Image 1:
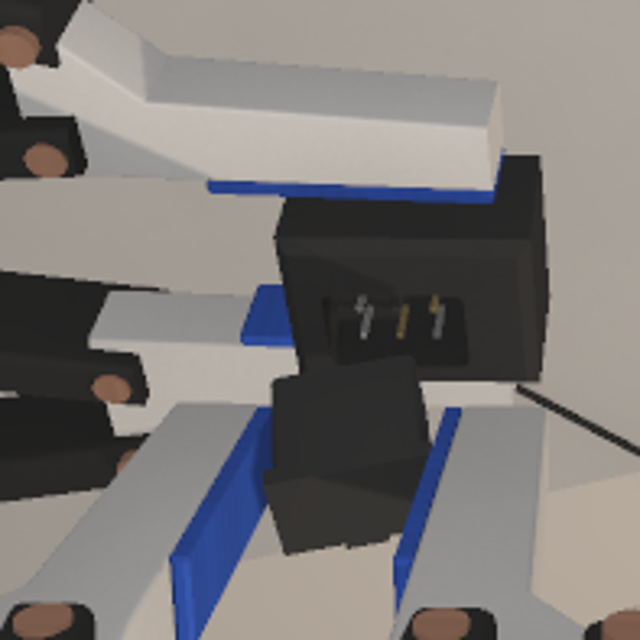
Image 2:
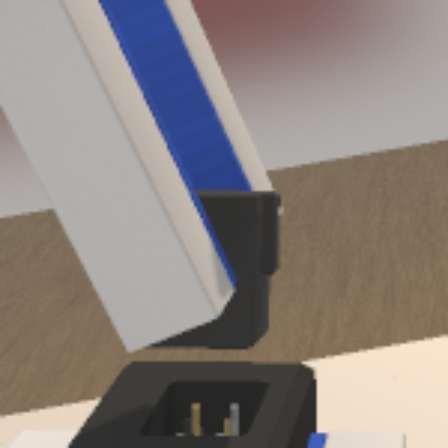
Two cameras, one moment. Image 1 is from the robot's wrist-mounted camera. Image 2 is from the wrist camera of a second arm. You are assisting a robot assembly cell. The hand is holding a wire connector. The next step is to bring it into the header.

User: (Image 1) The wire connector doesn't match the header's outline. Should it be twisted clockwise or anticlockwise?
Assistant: clockwise
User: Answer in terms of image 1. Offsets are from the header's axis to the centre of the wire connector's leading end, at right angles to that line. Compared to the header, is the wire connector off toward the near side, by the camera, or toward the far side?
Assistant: Toward the far side, 2.2 mm.
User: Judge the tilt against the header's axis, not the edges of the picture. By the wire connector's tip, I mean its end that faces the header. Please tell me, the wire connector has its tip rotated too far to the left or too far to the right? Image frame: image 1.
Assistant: Too far to the left.
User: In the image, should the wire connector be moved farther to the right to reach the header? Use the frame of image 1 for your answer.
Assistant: Yes
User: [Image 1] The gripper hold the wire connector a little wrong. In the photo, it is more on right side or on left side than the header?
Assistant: Left side
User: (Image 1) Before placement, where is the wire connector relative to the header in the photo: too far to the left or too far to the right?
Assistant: It's too far to the left.
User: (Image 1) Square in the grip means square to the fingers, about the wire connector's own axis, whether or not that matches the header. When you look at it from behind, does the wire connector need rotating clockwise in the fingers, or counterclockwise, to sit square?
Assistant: clockwise
